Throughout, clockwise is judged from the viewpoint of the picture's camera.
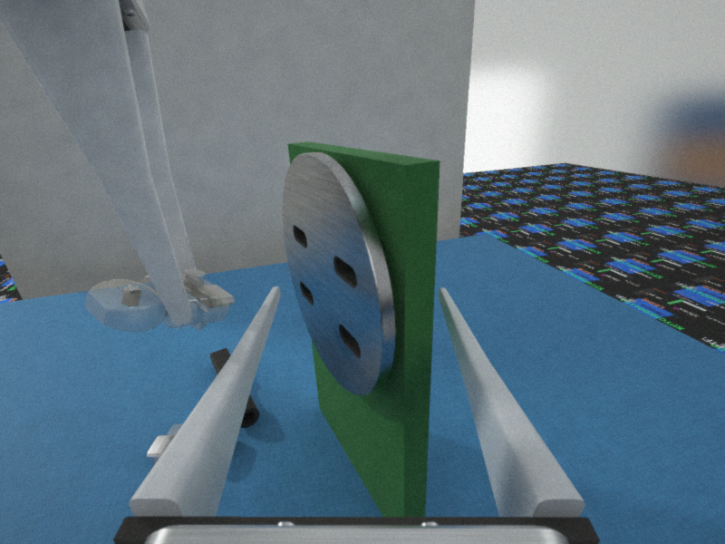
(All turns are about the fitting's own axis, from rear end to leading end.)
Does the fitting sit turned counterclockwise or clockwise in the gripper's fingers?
clockwise
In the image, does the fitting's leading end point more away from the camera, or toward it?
away
